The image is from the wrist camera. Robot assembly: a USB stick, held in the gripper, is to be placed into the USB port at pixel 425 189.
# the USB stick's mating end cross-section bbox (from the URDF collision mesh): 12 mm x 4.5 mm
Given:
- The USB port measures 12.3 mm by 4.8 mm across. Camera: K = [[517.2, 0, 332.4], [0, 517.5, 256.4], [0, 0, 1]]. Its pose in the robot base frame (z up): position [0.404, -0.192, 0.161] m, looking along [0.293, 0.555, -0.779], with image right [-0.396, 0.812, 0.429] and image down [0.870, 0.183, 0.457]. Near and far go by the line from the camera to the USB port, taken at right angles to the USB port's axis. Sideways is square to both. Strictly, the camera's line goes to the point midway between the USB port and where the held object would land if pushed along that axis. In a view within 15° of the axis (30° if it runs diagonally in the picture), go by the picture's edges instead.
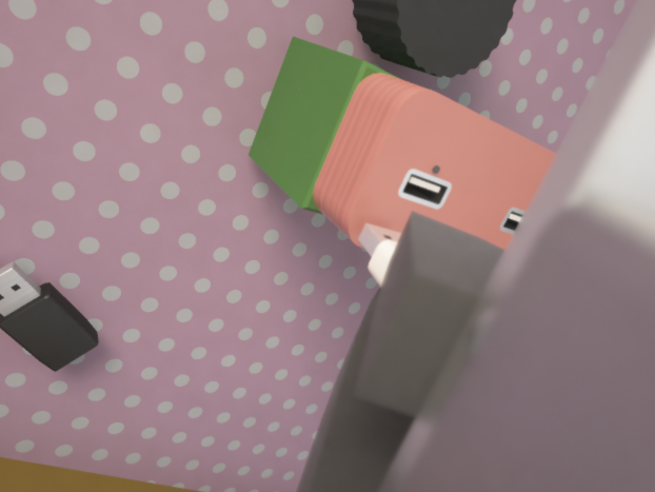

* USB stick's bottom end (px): (382, 237)
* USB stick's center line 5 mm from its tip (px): (391, 247)
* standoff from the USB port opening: 3 mm
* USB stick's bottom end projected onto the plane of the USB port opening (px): (376, 231)
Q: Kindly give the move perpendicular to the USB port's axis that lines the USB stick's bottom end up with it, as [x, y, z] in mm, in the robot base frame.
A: [-13.2, 7.9, 0.0]
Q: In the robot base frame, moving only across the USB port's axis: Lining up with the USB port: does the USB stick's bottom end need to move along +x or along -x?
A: -x
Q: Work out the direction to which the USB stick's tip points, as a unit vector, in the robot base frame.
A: [-0.06, 0.11, -0.99]
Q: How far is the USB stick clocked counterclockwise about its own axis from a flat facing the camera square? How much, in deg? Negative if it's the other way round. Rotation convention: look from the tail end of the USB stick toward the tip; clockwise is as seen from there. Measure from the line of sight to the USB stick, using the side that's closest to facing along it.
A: 27.6
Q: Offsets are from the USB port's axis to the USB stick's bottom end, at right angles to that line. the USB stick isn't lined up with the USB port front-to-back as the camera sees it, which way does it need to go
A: back, away from the camera
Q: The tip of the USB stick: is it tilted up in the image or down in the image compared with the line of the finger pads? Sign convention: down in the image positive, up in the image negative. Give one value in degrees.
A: -3.9
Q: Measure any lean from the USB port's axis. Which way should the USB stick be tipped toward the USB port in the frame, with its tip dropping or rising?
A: dropping
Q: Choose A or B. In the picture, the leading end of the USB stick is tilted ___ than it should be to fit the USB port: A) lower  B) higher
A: B
